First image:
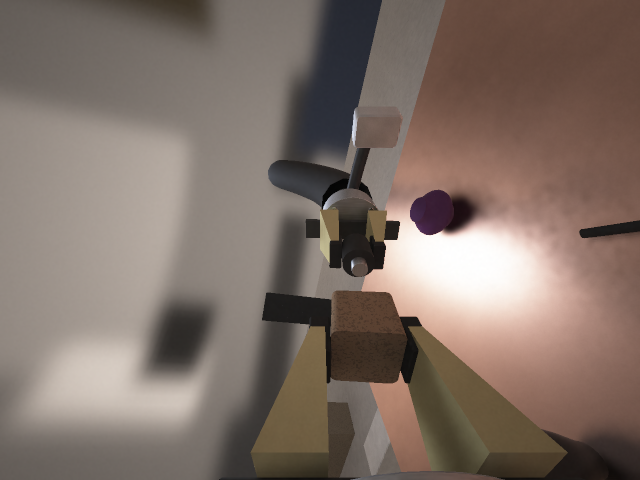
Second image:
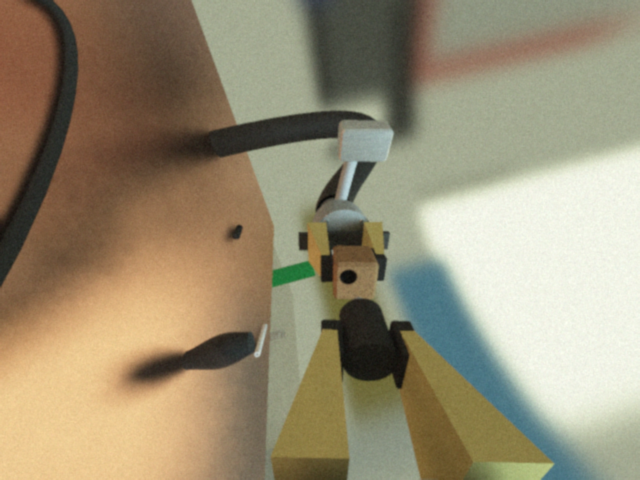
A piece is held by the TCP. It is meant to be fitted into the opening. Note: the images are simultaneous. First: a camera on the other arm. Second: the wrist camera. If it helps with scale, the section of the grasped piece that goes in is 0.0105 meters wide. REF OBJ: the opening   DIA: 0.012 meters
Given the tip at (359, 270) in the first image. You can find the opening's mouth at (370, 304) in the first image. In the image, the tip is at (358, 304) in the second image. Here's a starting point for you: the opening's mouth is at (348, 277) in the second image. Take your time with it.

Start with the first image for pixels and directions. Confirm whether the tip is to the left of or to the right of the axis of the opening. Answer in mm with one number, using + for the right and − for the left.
-1.8
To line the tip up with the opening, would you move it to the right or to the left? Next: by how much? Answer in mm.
Right, 1.8 mm
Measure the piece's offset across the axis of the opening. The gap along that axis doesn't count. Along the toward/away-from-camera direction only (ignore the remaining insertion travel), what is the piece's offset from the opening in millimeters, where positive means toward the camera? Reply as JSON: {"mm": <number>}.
{"mm": 2.6}
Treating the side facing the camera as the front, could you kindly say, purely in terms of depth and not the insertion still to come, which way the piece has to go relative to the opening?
Toward the back
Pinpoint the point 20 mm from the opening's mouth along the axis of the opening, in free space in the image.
(365, 281)
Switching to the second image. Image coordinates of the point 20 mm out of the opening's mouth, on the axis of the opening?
(351, 296)
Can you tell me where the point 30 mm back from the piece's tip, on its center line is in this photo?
(368, 354)
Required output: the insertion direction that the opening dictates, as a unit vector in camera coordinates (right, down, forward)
[0.02, -0.40, 0.92]
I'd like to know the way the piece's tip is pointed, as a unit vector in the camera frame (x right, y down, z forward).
[0.02, -0.40, 0.92]
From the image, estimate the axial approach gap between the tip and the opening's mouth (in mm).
28.8 mm
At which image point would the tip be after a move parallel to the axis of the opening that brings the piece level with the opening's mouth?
(352, 274)
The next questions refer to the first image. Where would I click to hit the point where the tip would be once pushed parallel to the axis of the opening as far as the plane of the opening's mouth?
(365, 301)
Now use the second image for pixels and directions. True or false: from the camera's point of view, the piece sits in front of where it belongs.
True
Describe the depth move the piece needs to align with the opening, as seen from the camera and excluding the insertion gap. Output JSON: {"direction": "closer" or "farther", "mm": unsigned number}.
{"direction": "farther", "mm": 1.6}
